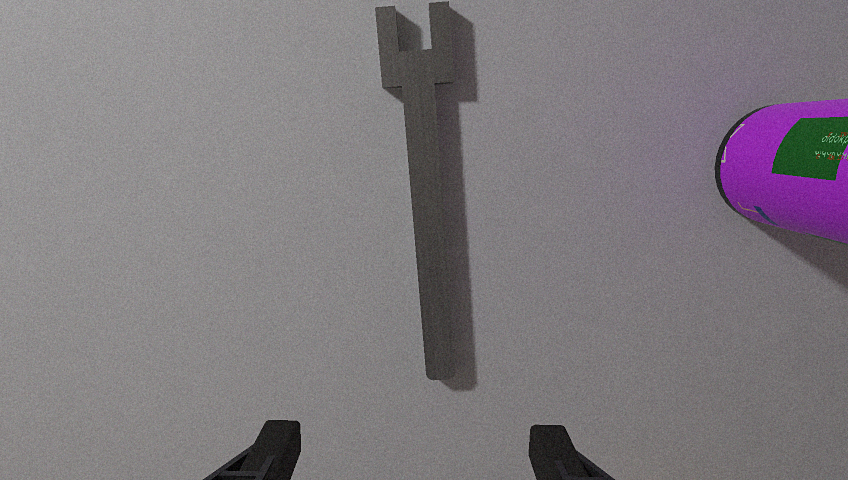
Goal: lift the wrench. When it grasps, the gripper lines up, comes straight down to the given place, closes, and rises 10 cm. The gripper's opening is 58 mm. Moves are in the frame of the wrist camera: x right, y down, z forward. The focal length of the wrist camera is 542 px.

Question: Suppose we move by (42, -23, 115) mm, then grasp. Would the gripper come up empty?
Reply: Yes.
